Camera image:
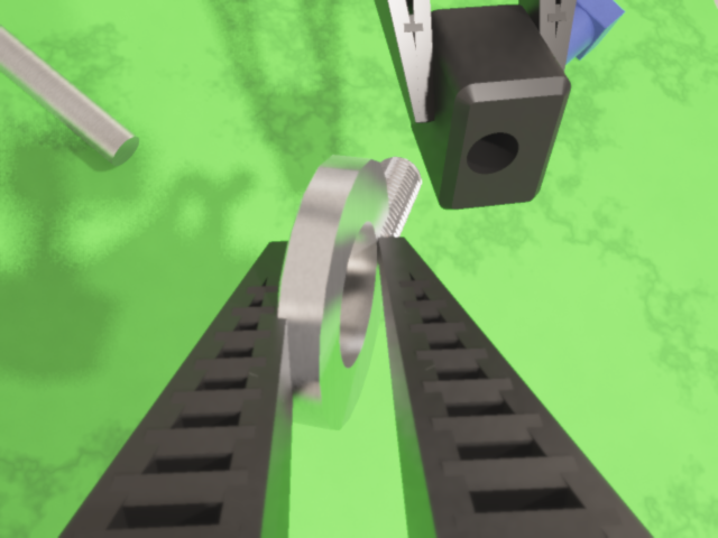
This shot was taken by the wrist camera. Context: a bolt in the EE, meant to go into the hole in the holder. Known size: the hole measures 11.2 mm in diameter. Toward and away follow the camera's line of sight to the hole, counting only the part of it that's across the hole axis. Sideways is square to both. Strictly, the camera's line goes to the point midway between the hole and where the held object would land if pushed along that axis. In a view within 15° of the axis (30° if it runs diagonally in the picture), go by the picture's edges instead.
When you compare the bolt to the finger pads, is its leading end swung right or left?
Right

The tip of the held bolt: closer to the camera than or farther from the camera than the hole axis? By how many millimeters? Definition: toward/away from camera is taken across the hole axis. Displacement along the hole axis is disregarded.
9 mm closer

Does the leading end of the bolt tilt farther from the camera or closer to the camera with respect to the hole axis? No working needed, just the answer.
Farther

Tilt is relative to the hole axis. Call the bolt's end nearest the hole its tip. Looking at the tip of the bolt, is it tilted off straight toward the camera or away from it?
Away

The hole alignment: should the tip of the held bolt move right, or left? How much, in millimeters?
20 mm right

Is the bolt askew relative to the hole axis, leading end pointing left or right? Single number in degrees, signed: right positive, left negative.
17

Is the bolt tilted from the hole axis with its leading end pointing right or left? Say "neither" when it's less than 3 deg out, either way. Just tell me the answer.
Right
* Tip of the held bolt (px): (397, 178)
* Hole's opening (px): (492, 153)
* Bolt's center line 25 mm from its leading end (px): (366, 240)
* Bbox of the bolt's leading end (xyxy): [374, 156, 421, 200]
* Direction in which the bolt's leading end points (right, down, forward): [0.26, -0.53, 0.81]
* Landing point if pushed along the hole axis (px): (391, 160)
